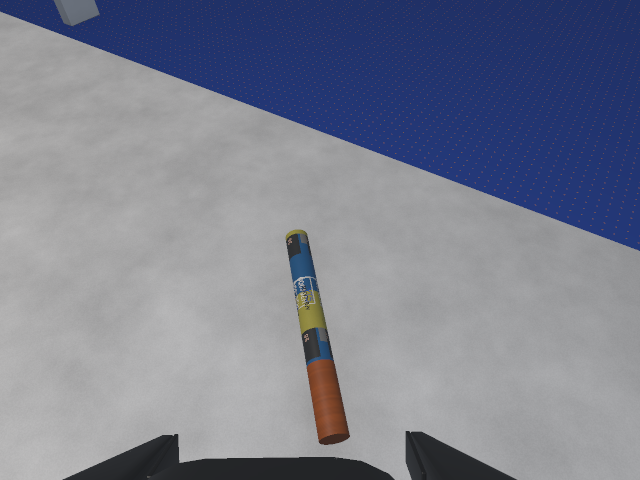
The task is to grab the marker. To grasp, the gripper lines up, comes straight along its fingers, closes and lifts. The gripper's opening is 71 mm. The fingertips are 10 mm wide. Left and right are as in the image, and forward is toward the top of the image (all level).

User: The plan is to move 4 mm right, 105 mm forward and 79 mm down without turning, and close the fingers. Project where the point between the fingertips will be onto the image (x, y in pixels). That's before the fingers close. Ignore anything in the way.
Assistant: [313, 302]

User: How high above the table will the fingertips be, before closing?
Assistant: 17 mm

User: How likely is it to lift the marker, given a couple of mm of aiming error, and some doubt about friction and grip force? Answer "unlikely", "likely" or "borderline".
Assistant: unlikely
